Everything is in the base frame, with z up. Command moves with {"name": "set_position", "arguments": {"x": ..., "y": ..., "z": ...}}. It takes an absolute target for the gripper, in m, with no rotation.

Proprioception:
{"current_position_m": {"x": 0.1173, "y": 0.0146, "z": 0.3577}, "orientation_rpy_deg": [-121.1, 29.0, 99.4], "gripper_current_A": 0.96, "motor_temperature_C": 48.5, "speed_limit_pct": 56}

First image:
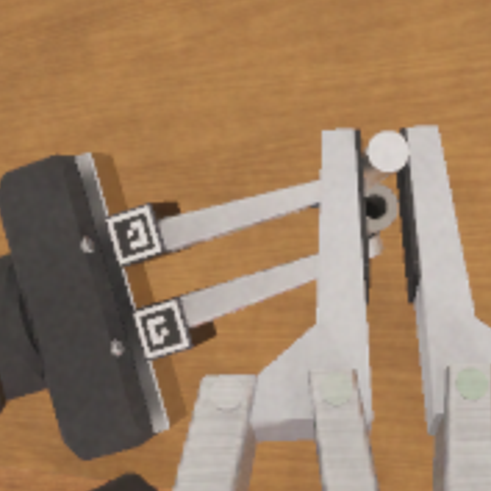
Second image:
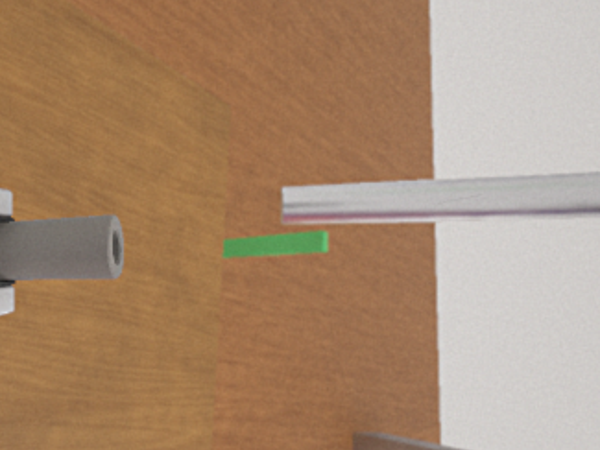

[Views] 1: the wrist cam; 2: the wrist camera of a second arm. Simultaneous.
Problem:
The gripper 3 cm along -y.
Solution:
{"name": "set_position", "arguments": {"x": 0.1173, "y": -0.0154, "z": 0.3577}}
